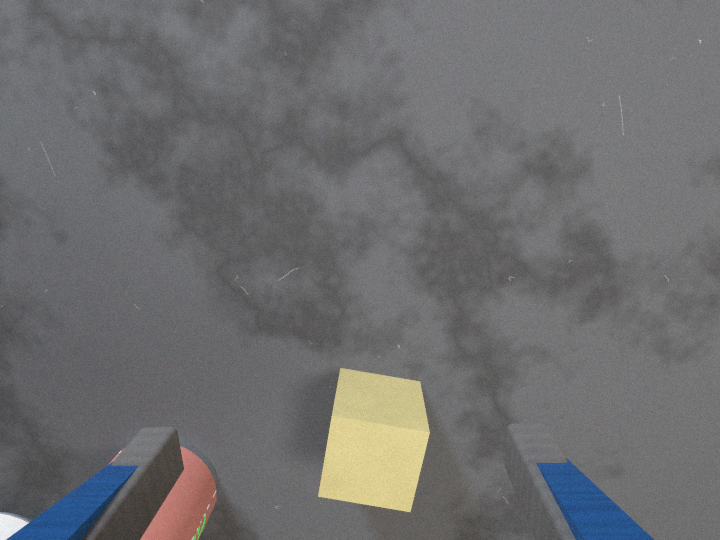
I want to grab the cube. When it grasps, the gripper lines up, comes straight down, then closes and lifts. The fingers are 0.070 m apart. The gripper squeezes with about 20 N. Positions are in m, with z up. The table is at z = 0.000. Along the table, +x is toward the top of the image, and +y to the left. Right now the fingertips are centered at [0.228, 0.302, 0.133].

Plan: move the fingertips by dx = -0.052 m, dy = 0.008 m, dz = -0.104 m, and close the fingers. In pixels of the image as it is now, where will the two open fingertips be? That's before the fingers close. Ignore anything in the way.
[273, 398] and [416, 396]

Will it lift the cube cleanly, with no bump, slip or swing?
No

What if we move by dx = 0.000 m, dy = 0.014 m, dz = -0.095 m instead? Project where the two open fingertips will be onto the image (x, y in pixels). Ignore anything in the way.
[248, 303] and [408, 299]
